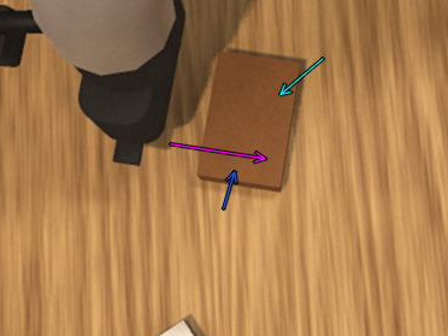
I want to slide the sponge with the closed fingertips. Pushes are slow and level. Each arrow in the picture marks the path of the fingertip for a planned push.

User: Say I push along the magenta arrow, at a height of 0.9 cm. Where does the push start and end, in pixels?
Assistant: From (170, 144) to (264, 158)

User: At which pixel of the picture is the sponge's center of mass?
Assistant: (249, 122)

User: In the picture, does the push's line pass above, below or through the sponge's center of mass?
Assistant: Below it

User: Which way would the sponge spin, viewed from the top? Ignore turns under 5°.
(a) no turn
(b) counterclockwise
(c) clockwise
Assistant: b
